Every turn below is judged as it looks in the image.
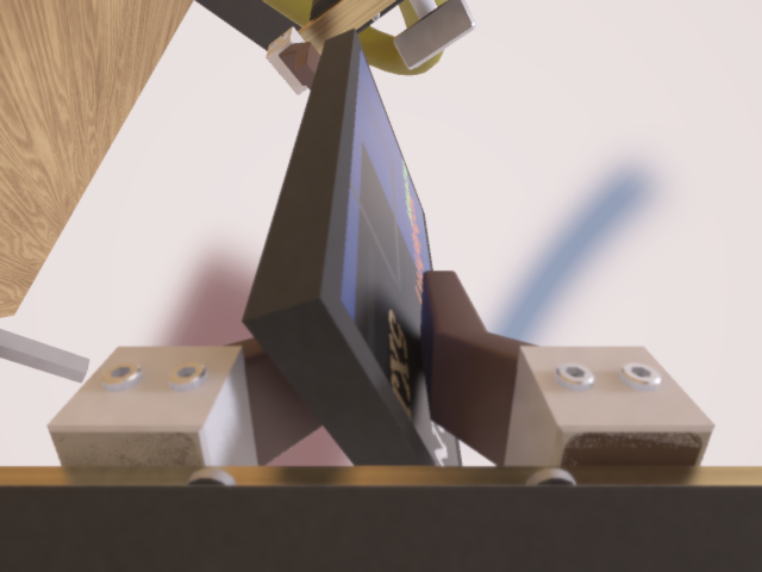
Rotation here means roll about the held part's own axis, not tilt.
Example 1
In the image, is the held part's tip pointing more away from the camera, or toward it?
Away
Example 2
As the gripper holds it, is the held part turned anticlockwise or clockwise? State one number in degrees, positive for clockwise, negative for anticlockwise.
-21
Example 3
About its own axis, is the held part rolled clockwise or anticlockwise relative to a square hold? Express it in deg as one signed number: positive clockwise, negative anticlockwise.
-21
